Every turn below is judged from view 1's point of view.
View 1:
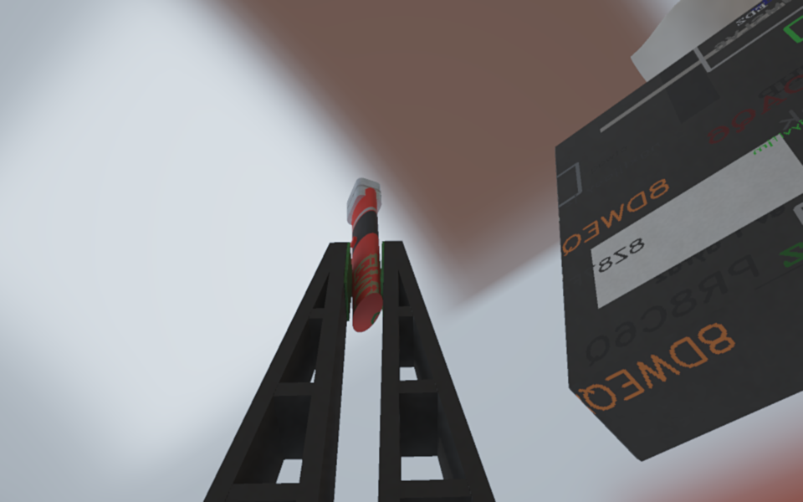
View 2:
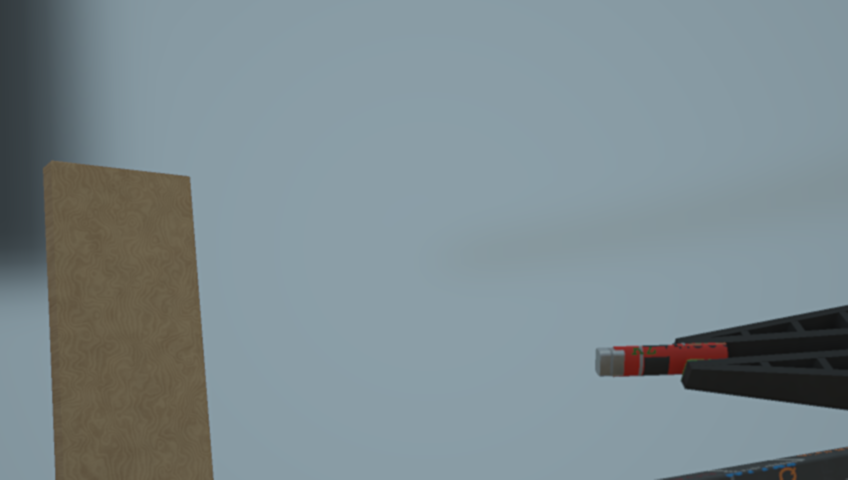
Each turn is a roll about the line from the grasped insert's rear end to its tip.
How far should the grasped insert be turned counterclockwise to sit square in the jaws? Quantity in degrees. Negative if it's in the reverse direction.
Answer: 24
